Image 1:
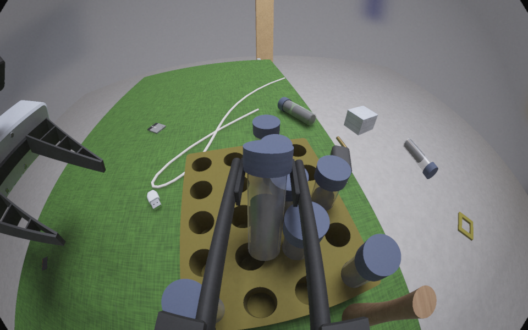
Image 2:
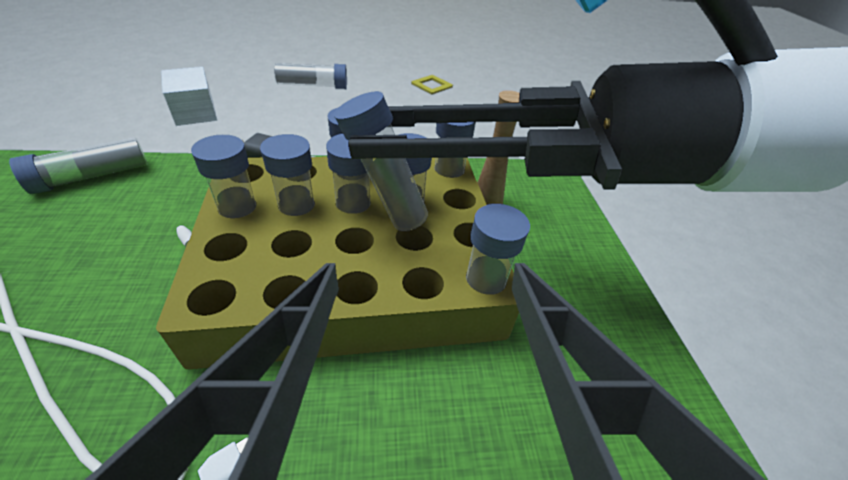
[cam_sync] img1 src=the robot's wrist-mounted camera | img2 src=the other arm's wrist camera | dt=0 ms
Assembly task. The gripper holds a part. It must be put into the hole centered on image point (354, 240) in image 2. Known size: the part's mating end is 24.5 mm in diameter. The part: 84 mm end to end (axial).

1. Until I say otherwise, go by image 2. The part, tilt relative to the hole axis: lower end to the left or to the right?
right
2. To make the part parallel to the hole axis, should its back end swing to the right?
yes
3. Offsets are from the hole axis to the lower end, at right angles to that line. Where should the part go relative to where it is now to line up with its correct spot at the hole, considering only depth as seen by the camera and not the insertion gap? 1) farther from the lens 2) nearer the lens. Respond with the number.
2
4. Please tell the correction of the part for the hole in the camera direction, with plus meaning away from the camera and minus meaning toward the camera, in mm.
-14 mm
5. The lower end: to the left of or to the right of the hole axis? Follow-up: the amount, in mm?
right, 37 mm
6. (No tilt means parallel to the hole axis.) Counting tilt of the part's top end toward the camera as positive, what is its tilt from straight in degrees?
-5°
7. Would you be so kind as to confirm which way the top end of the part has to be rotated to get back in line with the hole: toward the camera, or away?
Toward
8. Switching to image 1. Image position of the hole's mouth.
(242, 216)
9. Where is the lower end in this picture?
(264, 250)
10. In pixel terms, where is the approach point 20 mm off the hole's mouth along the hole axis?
(240, 204)
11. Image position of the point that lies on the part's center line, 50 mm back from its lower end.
(266, 196)
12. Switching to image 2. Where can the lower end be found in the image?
(411, 219)
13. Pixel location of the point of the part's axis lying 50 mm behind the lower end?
(382, 156)
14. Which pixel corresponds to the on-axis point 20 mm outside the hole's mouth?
(353, 216)
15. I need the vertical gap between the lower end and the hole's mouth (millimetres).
6 mm
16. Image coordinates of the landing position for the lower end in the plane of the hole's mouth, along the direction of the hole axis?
(410, 225)
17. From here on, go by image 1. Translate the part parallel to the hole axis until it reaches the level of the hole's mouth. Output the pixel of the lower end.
(264, 252)
